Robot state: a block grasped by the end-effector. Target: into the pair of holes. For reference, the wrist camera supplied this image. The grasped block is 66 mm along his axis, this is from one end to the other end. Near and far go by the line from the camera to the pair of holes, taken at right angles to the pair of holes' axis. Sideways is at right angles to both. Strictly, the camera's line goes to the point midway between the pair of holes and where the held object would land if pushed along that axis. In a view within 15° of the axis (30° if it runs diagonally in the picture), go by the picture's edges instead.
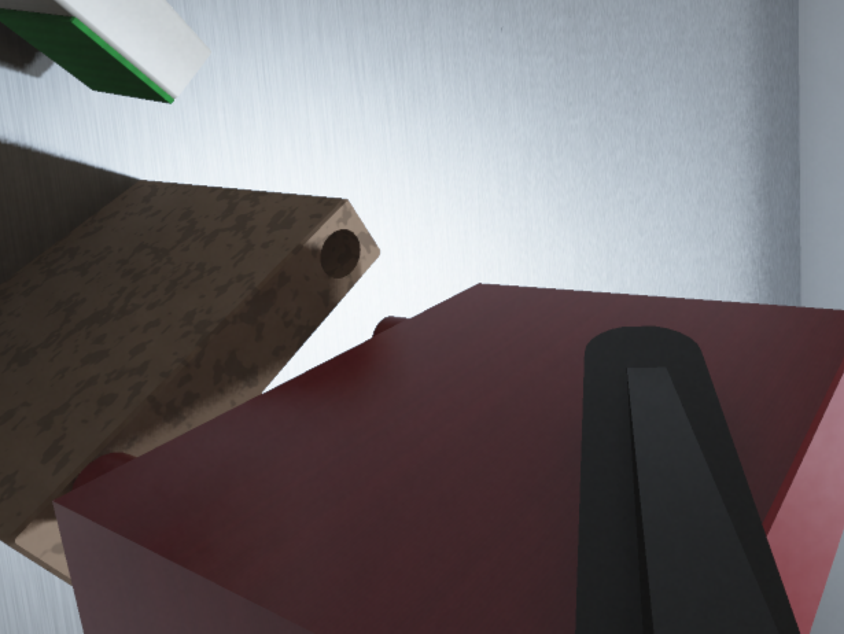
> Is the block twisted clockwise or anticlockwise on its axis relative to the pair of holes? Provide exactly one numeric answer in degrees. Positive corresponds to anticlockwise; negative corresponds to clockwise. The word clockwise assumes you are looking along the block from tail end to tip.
-28
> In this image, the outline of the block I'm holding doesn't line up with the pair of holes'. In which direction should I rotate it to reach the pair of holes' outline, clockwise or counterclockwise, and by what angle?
Counterclockwise, 28°.
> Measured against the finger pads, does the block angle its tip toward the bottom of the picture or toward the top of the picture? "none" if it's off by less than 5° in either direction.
Down
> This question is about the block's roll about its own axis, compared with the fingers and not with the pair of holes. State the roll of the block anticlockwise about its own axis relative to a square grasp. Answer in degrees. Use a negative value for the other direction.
0
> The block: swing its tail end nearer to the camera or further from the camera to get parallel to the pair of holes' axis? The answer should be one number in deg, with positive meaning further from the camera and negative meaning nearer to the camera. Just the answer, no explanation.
4
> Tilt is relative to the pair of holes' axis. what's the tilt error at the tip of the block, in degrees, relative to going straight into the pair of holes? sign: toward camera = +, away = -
-4°
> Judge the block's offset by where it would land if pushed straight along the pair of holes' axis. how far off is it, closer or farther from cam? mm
farther, 5.4 mm
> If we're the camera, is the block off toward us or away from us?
away from us
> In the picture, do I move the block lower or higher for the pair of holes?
Move it higher in the picture.
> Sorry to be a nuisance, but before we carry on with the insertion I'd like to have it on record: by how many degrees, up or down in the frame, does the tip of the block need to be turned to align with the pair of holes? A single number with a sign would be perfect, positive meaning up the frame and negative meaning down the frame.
+2°
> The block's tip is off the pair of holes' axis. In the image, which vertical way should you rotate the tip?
Up
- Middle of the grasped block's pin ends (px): [270, 397]
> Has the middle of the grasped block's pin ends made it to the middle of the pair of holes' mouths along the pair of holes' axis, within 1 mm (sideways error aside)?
Yes
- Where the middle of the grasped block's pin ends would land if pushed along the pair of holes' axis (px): [265, 395]
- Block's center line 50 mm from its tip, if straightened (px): [635, 511]
